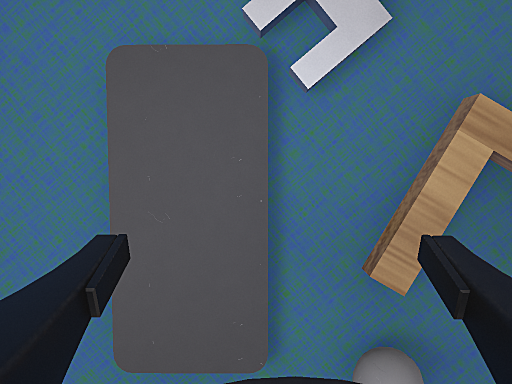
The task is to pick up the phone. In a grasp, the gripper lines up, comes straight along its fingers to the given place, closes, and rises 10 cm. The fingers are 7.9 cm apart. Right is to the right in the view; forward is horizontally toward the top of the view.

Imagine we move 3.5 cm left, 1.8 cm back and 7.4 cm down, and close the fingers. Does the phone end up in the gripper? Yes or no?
Yes
